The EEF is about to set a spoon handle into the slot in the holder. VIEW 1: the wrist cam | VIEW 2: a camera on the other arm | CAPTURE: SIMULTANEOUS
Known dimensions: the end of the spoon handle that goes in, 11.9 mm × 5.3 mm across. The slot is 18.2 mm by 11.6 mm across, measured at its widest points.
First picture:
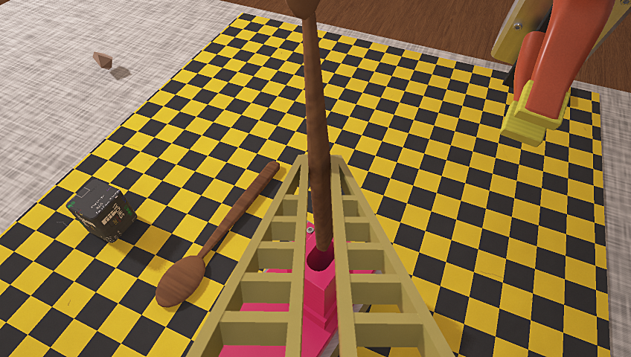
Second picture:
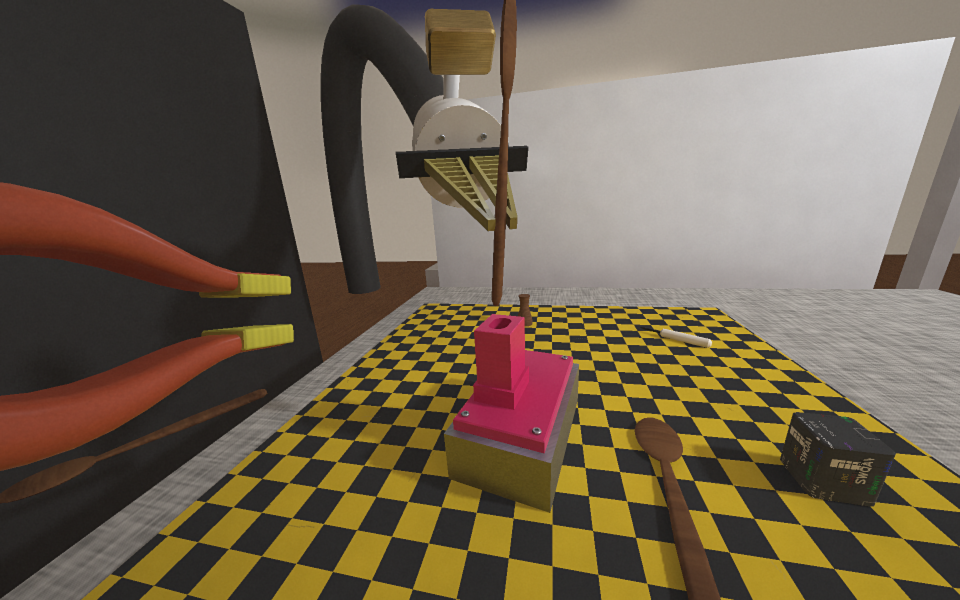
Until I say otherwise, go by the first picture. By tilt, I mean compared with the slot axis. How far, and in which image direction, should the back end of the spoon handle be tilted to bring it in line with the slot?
3° to the right

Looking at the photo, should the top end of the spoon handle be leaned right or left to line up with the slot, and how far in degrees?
Right, 3°

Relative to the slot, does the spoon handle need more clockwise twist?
Yes.

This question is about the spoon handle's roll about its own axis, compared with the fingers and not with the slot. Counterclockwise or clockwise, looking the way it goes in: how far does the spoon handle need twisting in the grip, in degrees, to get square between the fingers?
counterclockwise, 24 degrees

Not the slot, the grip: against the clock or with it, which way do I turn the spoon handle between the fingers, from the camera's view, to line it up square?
against

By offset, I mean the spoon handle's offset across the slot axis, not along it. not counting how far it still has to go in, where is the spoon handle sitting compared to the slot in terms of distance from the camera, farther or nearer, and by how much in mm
nearer, 1.4 mm

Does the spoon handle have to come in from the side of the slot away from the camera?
No

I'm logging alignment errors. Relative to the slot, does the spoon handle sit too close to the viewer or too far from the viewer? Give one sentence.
It sits too close to the viewer.

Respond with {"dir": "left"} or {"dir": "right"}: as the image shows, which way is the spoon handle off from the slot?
{"dir": "right"}

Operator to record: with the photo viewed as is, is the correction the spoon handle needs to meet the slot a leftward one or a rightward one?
Leftward

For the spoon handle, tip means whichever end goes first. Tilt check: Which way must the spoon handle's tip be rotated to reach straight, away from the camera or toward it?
The tip must be rotated 6° away from the camera.
